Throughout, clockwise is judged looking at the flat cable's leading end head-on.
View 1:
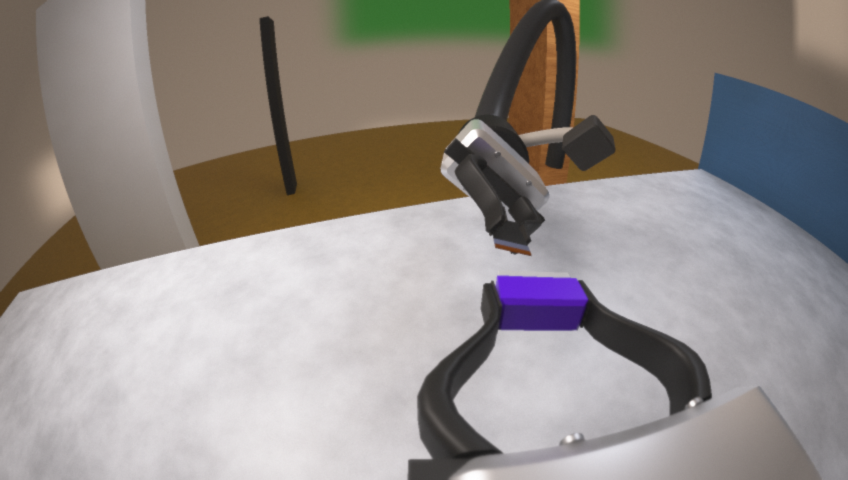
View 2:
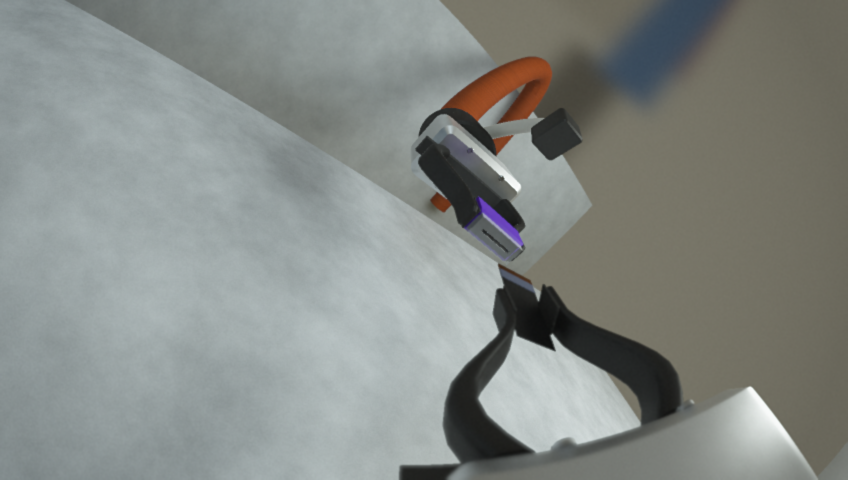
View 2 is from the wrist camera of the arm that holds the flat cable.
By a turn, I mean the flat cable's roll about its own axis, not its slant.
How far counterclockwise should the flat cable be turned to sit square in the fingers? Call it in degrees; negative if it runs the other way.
-28
